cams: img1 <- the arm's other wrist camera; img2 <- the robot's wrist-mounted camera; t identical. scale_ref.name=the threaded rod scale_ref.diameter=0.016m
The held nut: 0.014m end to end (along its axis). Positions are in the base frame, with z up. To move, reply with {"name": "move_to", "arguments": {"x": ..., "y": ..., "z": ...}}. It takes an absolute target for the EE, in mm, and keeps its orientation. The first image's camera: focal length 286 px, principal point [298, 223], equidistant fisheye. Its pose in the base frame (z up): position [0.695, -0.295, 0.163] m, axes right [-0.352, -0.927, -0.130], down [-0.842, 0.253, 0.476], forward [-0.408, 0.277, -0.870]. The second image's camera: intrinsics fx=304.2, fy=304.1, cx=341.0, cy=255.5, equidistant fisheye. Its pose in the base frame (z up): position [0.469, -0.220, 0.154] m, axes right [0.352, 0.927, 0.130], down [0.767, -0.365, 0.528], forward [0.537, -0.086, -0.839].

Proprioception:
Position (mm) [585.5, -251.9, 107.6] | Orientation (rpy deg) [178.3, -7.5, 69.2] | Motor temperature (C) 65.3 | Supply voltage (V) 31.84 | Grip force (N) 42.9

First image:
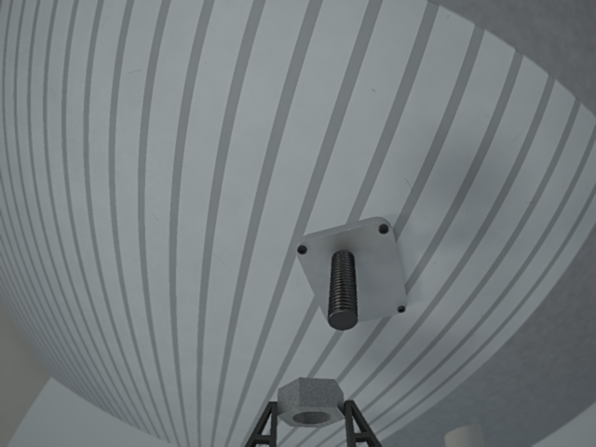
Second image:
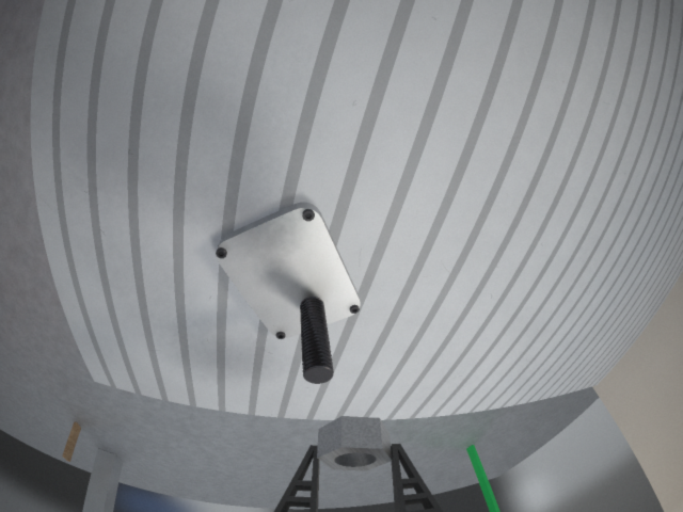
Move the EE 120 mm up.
{"name": "move_to", "arguments": {"x": 585.5, "y": -251.9, "z": 227.6}}
